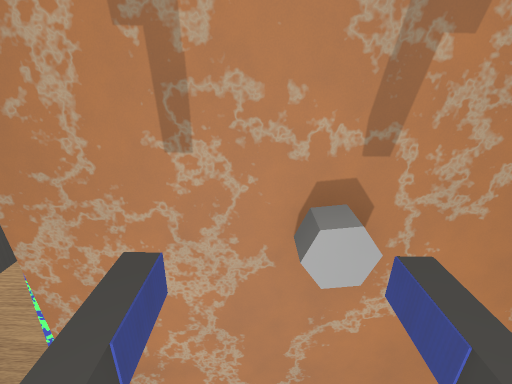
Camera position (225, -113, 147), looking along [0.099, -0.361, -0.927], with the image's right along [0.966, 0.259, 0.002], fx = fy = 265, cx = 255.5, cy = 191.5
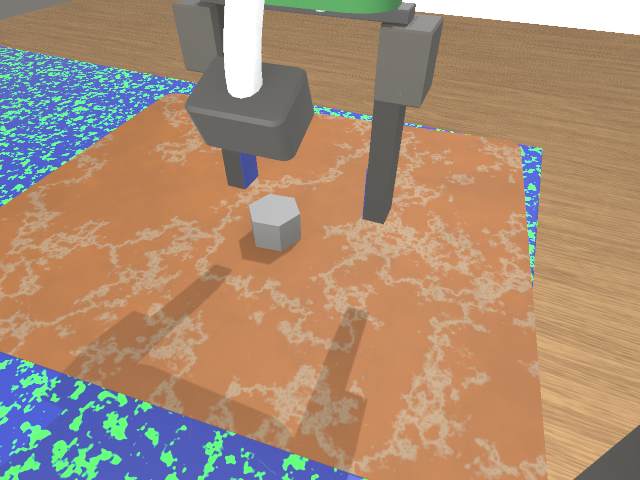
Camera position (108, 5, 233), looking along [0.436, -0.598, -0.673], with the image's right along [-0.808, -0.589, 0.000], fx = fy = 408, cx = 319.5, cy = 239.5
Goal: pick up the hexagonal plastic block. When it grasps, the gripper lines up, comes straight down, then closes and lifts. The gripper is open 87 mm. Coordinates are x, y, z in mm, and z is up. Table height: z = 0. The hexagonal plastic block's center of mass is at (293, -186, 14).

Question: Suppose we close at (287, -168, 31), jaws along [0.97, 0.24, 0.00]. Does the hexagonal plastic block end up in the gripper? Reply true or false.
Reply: false
